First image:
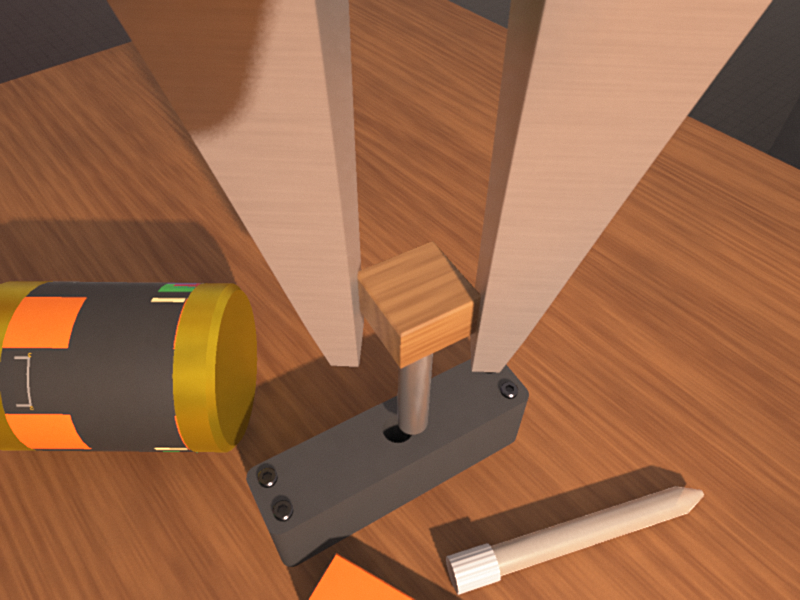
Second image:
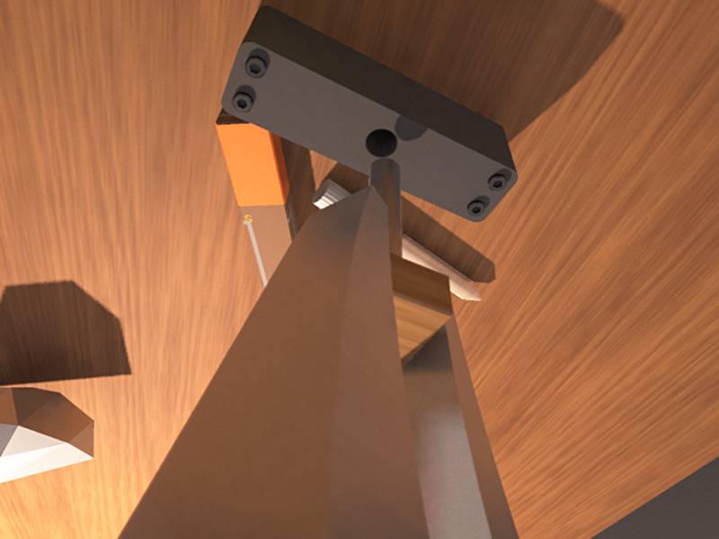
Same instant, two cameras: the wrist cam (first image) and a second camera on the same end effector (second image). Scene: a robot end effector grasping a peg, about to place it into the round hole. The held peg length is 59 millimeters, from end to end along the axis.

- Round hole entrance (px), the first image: [397, 429]
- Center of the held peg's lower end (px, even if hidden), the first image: [412, 422]
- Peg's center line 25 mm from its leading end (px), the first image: [414, 373]
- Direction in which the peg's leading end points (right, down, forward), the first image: [-0.01, 0.65, 0.76]
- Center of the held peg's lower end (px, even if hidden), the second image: [384, 169]
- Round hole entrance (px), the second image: [381, 143]
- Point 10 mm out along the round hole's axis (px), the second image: [381, 162]
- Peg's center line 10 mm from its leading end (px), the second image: [384, 189]
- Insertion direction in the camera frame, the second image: [0.03, -0.70, 0.72]
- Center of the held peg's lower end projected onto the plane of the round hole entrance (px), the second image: [384, 156]
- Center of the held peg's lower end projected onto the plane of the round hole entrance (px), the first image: [412, 433]
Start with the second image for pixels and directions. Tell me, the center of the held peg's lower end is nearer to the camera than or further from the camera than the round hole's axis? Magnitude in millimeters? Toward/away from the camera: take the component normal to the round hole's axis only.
4 mm further
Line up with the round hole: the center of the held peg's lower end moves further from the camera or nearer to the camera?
Nearer
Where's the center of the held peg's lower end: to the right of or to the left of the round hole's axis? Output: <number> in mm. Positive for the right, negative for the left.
1
